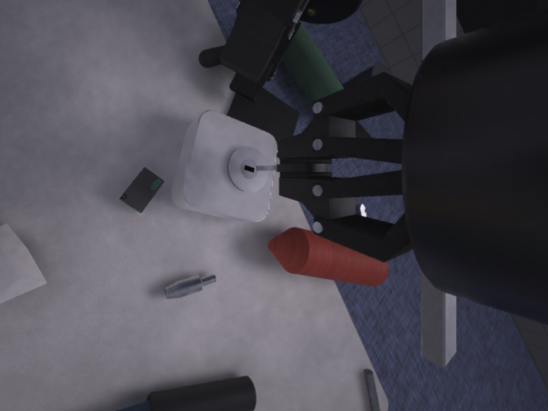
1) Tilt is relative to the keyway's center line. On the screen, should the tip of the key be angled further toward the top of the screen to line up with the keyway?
No
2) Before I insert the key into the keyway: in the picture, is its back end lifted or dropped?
Dropped
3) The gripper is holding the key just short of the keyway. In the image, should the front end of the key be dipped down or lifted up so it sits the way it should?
down
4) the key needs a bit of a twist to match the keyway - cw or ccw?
cw
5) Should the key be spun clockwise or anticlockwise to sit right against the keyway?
clockwise
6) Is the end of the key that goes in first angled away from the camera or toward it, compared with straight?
toward
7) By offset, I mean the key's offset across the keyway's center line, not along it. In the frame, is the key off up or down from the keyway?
down
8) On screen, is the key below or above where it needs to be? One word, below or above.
below
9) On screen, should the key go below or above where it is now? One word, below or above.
above
